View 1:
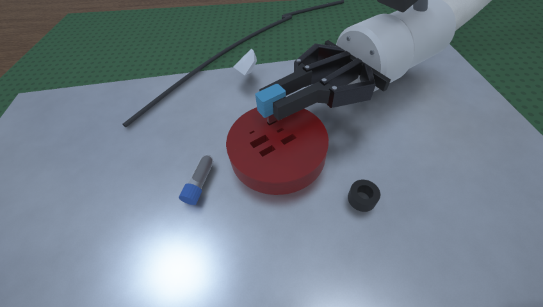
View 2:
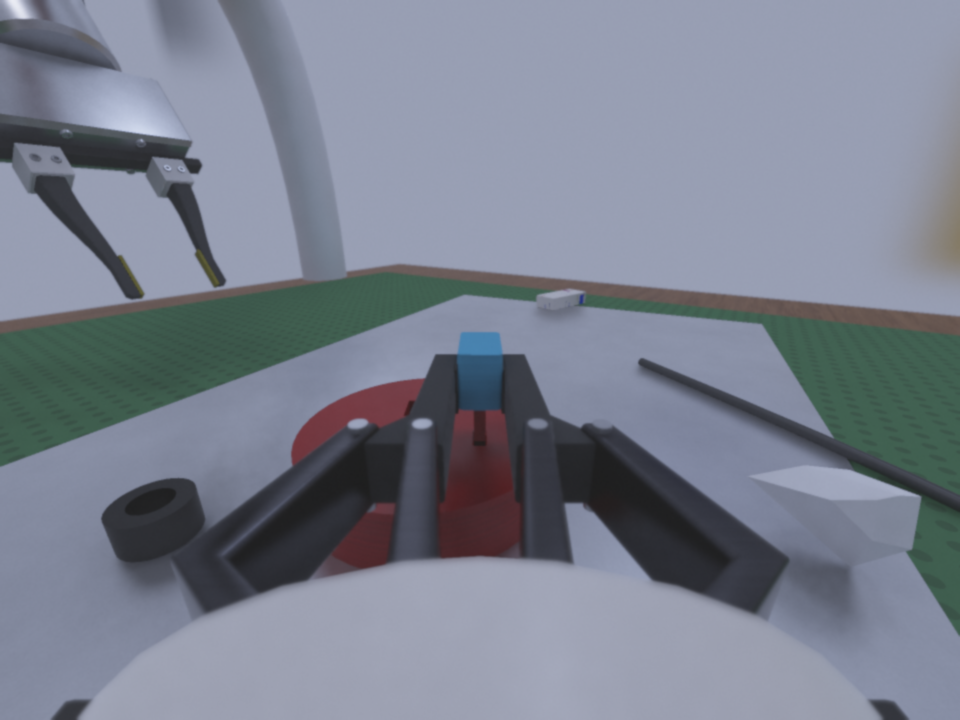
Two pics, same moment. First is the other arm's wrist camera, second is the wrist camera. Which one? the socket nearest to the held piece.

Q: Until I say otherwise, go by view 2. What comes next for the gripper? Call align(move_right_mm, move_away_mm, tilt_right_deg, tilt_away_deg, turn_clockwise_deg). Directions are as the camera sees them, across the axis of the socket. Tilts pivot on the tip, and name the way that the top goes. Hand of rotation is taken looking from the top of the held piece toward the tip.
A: align(0.0, 0.2, 0, 0, 0)
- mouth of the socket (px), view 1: [272, 121]
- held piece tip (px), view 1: [272, 120]
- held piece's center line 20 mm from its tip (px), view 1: [271, 106]
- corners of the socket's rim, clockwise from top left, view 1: [266, 122], [275, 118], [278, 120], [269, 125]
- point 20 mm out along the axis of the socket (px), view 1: [271, 107]
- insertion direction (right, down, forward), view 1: [0.06, 0.59, 0.80]
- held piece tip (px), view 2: [479, 434]
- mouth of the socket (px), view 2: [479, 437]
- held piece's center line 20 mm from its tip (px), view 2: [479, 387]
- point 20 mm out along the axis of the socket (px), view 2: [479, 391]
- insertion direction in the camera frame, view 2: [0.00, 0.94, 0.35]
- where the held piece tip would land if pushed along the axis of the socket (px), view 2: [479, 437]
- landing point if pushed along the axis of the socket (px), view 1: [272, 121]
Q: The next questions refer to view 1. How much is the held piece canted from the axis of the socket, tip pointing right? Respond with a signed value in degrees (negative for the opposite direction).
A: 0
